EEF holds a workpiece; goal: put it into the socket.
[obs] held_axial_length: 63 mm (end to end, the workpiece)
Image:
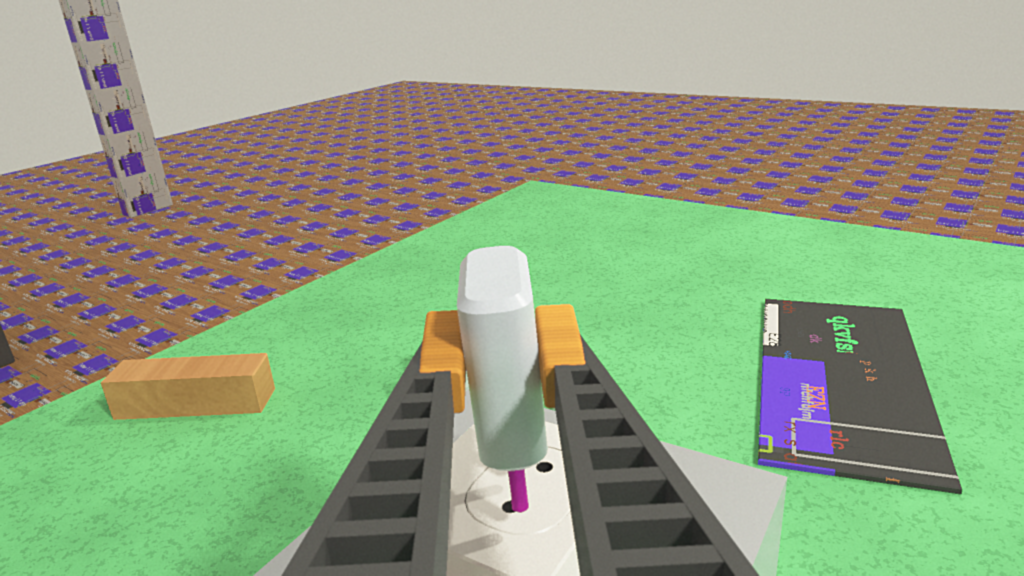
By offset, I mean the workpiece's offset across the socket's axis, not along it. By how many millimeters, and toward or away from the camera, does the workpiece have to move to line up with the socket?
8 mm away from the camera.
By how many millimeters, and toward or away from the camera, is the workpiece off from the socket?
8 mm toward the camera.
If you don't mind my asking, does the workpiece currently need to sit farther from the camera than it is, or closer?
farther
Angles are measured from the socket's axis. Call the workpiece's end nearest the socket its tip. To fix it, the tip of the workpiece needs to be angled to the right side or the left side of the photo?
It needs to be angled to the left side.
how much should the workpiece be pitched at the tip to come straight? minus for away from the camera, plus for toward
-2°
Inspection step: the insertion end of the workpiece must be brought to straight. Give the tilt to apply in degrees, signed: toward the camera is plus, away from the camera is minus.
-2°
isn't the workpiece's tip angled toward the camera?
yes
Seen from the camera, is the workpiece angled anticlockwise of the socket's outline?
Yes
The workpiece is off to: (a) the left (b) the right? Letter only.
a
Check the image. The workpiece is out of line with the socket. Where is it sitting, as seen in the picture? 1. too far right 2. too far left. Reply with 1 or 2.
2
